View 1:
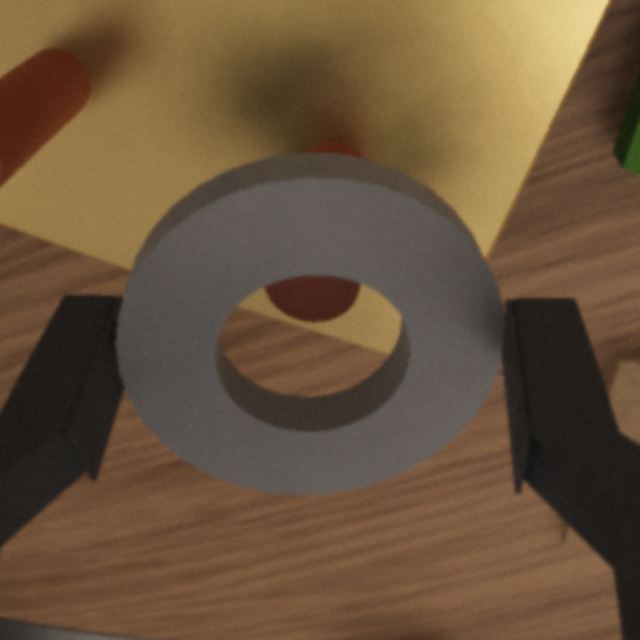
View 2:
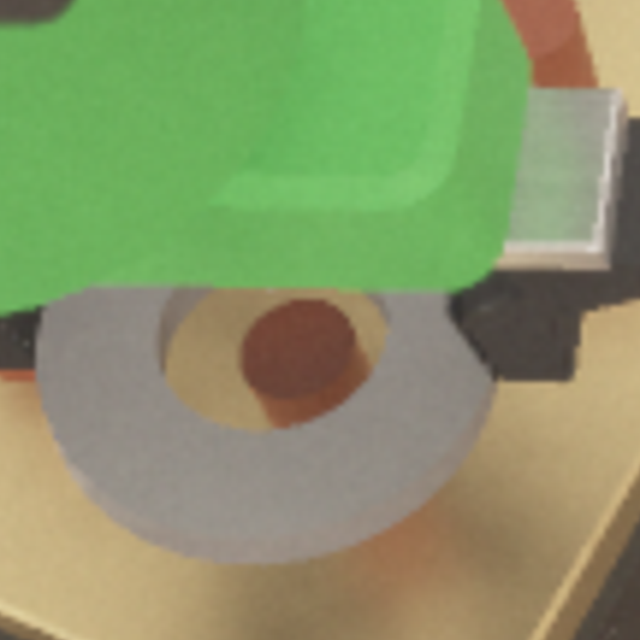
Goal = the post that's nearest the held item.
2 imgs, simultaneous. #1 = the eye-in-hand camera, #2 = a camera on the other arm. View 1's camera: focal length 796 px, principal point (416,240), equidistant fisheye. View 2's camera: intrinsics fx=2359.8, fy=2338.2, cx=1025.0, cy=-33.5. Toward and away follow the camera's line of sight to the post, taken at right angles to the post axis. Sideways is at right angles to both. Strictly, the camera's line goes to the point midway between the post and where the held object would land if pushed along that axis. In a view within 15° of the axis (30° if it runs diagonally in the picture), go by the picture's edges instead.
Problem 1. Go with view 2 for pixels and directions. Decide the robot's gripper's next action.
Tilt the held item's rear end 8 degrees left and 6 degrees farther from the camera, pivoting on its leading end. Then push it straight on.
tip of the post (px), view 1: (311,282)
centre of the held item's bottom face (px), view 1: (309,325)
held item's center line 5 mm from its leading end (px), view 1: (312,346)
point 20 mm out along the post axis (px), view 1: (292,371)
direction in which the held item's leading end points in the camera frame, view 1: [-0.17, -0.48, 0.86]
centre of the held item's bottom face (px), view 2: (279,361)
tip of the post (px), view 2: (297,348)
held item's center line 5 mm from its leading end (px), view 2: (275,341)
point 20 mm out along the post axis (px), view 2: (251,262)
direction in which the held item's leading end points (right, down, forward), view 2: [-0.16, 0.60, 0.79]
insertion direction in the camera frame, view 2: [0.01, 0.62, 0.79]
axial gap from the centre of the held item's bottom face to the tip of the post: 4.5 mm
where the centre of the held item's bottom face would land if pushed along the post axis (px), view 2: (289,379)
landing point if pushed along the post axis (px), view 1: (313,307)
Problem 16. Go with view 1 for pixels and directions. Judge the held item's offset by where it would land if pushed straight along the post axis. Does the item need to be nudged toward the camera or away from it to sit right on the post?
Toward it
